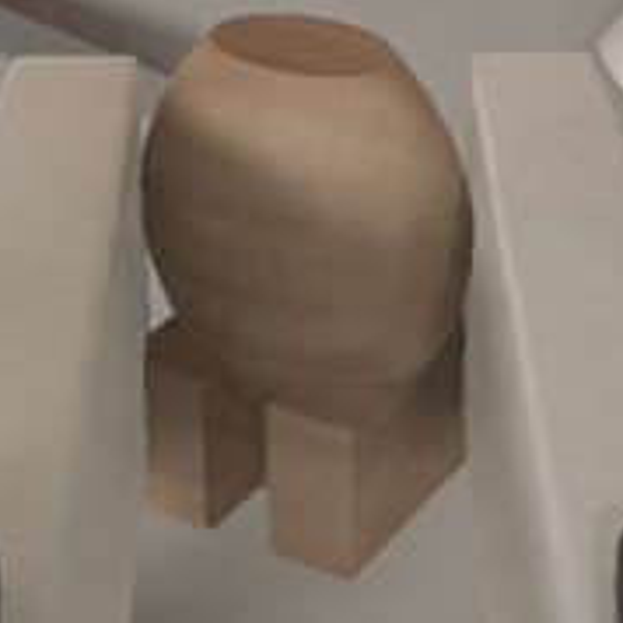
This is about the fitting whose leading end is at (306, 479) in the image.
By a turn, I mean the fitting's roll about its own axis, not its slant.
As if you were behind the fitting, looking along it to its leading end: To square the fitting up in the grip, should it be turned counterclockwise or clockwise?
Counterclockwise

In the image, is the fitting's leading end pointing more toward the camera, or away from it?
Away
